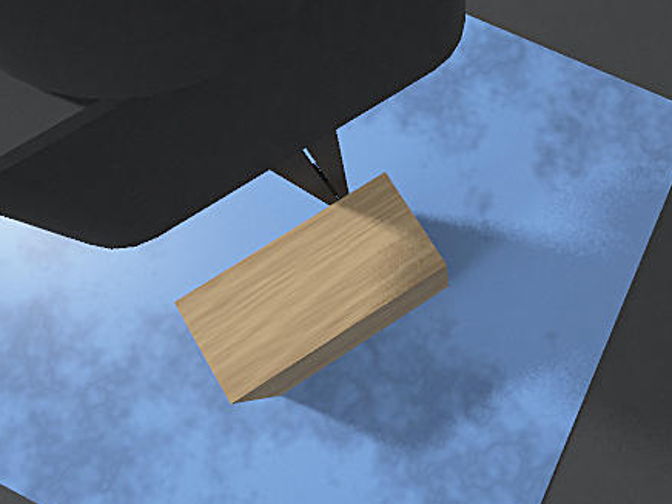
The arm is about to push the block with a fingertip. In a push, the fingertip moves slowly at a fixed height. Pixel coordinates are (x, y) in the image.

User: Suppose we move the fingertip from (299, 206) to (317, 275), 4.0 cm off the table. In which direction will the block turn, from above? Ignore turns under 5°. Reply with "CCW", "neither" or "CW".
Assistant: neither
